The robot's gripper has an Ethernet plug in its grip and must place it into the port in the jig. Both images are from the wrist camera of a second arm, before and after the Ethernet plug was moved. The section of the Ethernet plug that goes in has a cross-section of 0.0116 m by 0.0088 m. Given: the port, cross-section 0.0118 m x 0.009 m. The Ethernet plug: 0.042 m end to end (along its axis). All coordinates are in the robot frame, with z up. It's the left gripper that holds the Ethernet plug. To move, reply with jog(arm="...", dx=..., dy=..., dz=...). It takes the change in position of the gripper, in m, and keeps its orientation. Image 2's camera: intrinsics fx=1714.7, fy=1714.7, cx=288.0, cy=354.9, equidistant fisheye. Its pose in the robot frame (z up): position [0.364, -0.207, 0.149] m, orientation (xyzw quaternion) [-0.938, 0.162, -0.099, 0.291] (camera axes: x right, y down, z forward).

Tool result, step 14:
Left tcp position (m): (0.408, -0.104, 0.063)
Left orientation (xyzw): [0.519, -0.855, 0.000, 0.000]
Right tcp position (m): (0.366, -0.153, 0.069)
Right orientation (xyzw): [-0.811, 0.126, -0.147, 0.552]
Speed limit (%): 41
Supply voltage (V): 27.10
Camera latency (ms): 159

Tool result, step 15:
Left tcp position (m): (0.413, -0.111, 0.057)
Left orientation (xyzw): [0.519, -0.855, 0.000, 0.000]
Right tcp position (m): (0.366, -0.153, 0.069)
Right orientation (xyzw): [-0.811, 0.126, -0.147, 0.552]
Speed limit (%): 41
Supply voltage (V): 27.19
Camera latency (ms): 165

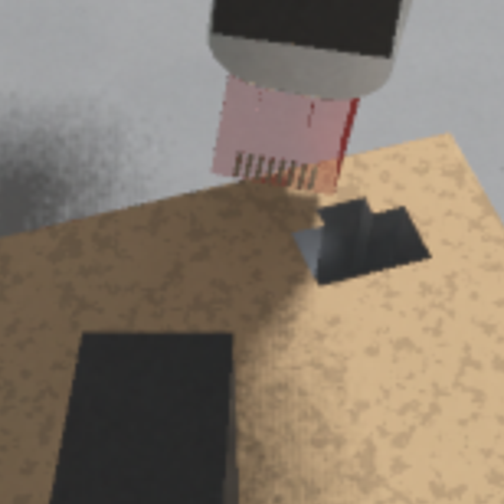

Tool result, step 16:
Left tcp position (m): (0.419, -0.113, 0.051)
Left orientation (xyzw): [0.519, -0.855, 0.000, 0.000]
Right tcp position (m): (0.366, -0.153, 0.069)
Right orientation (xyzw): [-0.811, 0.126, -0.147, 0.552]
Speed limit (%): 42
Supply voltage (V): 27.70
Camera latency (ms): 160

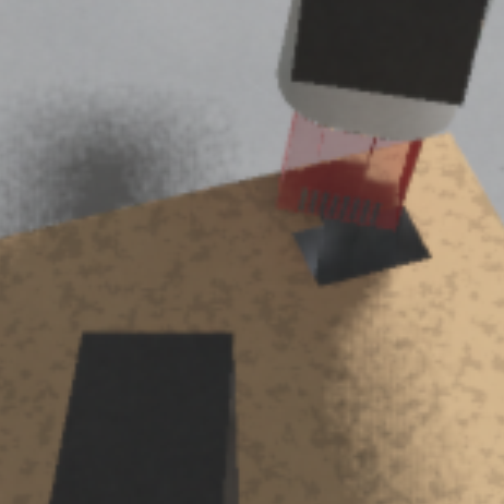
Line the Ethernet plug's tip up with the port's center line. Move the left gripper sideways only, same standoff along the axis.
jog(arm="left", dx=0.000, dy=-0.006, dz=0.000)
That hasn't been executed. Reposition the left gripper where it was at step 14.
jog(arm="left", dx=-0.011, dy=0.009, dz=0.012)
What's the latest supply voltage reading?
27.70 V
